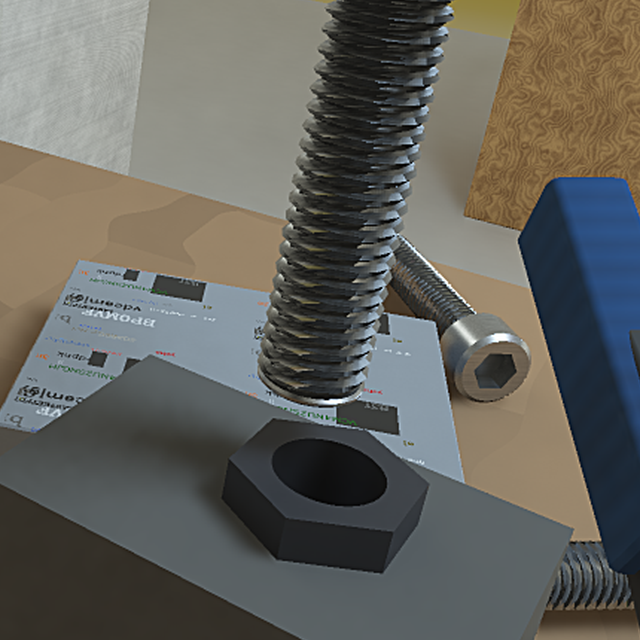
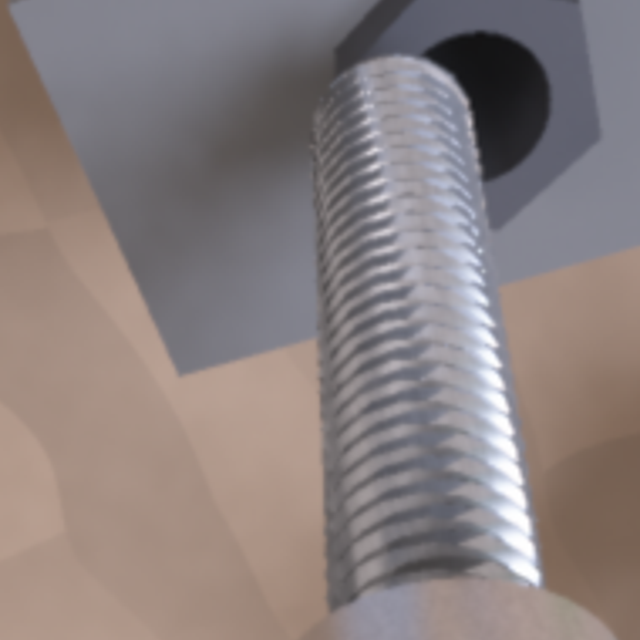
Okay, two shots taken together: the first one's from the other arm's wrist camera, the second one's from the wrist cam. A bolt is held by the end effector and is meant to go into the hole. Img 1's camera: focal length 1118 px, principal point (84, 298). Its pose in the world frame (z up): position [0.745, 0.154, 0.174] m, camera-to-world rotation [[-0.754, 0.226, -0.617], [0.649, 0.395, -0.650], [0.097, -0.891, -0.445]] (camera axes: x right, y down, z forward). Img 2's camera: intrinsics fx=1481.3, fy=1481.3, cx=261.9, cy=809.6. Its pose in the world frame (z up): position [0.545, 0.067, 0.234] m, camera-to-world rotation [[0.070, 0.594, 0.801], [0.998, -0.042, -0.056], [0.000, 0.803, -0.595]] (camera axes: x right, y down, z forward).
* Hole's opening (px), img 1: (329, 471)
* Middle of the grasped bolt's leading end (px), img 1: (309, 381)
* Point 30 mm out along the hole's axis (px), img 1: (373, 282)
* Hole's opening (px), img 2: (471, 111)
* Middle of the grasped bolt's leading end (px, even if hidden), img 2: (390, 131)
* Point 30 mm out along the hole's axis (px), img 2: (498, 283)
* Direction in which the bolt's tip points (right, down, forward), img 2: [0.00, -0.80, 0.60]
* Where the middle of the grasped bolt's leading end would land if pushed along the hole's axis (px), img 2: (385, 83)
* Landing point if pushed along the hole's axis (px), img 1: (297, 434)

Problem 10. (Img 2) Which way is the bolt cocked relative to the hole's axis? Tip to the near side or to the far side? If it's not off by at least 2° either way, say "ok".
ok

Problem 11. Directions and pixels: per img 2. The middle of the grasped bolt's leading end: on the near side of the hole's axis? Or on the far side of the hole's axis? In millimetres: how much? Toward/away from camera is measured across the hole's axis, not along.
Near side, 4.8 mm

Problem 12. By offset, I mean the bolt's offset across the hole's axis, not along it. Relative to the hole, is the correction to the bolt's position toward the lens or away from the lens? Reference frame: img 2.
Away from the lens
